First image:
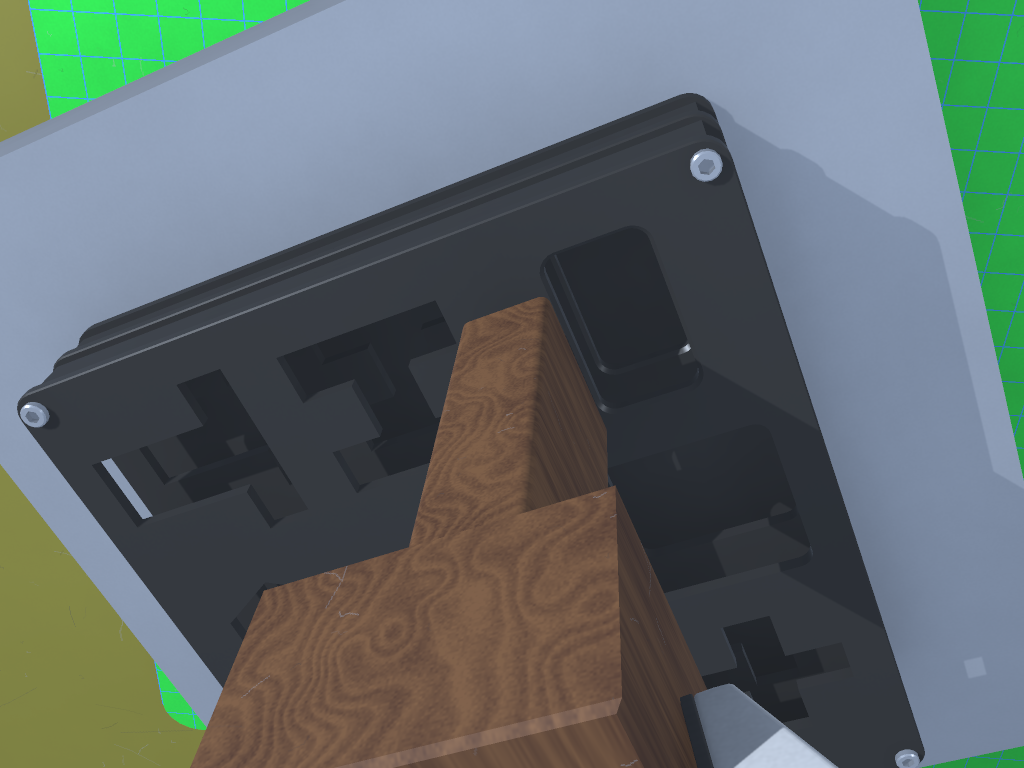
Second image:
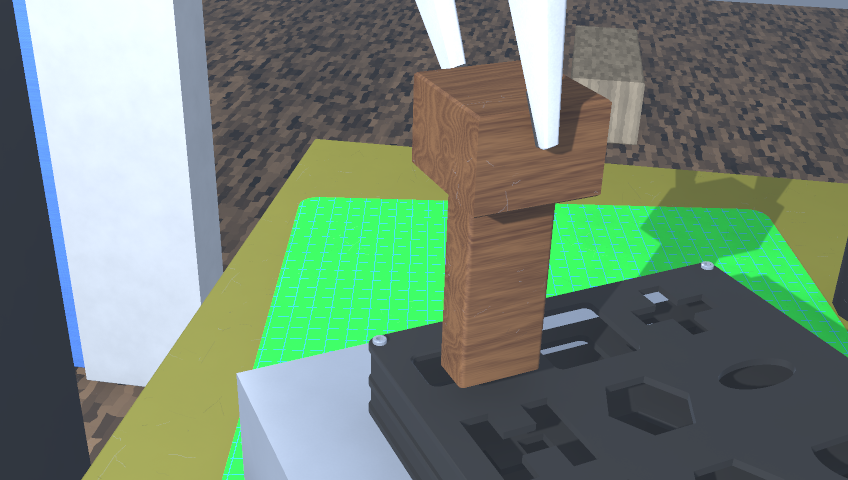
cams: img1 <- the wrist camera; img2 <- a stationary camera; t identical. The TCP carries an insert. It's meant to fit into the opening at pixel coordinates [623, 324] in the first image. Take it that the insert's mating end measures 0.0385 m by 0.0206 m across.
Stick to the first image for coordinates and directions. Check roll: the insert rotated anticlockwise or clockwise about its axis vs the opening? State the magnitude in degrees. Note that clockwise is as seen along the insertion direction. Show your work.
Across its tip, its midline runs from (494, 395) to (579, 367)
Matched to the opening, that would run from (494, 395) to (579, 367)
So it's rolled about 0°
Answer: 0°
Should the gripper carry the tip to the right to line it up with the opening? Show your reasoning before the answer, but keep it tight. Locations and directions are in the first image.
Tip at (536, 381), opening at (623, 324)
Gap along the axis ≈ 11.1 mm
Pushed straight in, it lands at (539, 358)
Its miss has a component of 83.3 px to the left
Scale that way ≈ 4.32 px/mm
Offset = 83.3 / 4.32 = 19.3 mm
Answer: Yes
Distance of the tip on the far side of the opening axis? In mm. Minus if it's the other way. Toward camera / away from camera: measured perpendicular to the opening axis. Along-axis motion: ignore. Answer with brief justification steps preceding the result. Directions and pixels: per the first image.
The first image: tip at (536, 381), opening at (623, 324)
The second image: tip at (489, 365), opening at (463, 361)
Let g be the gap along the axis, d the offset away from the first image's camera, and s the offset to the right in the first image
s ≈ -19.3 mm
In the first image it looks 11.7 mm out along the axis: 0.45 g + 0.89 d + 0.08 s = 11.7
In the second image it looks -1.2 mm out along the axis: 0.82 g + 0.06 d + 0.57 s = -1.2
Solving: g = 11.3 mm, d = 9.2 mm
Answer: 9.2
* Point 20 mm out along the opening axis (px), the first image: (625, 366)
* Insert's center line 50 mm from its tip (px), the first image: (523, 517)
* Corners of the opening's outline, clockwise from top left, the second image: (409, 357), (492, 337), (518, 365), (432, 386)
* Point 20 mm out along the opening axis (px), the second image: (465, 323)
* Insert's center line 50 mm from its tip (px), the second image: (497, 263)
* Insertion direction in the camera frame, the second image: [-0.03, 0.89, 0.46]
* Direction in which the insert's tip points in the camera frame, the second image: [-0.03, 0.89, 0.46]
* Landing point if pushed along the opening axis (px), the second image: (488, 386)
